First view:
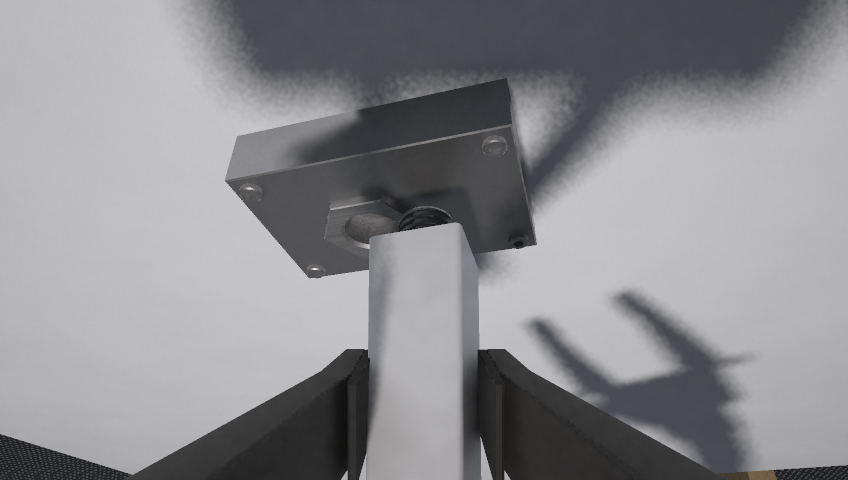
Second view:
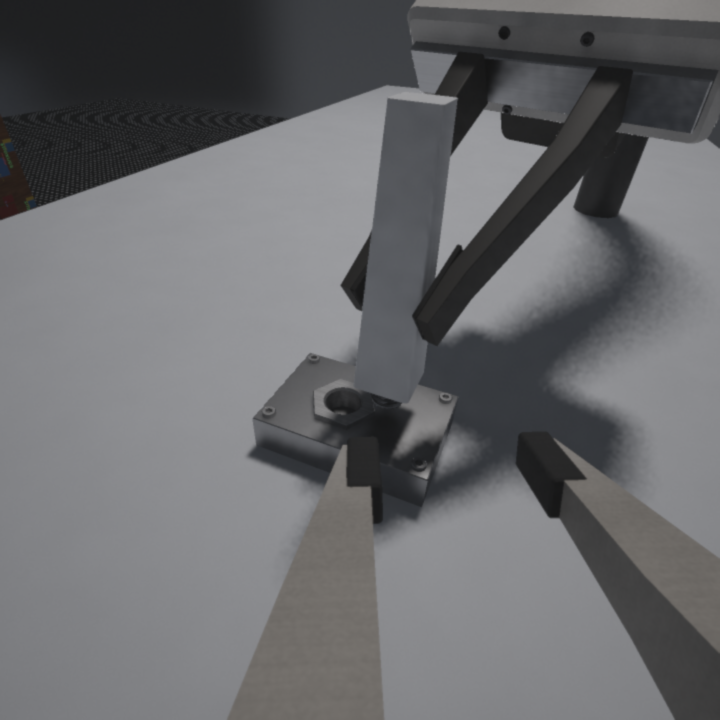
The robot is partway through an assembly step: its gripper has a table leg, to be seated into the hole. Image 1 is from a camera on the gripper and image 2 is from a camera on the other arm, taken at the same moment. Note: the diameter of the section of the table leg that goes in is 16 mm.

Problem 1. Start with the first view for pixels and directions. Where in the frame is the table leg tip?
[426, 221]

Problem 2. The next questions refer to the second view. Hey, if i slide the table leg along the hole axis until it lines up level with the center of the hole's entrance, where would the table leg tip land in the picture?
[386, 404]

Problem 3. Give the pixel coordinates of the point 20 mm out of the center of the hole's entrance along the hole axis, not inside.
[344, 366]

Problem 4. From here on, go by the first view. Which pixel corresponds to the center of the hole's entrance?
[371, 232]

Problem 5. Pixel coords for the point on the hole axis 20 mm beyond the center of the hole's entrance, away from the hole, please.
[367, 287]

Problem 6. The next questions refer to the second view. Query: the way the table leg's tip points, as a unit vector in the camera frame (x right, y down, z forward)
[-0.05, 0.79, 0.61]

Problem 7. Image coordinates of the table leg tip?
[387, 398]

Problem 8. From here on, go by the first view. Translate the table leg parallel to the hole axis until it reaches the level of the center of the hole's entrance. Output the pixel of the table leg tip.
[426, 210]

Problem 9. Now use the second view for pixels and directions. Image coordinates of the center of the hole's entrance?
[343, 400]

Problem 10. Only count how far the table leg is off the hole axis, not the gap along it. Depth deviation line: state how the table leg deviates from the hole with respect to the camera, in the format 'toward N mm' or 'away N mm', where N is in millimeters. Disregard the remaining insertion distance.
toward 1 mm

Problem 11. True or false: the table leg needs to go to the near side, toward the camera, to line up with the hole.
False
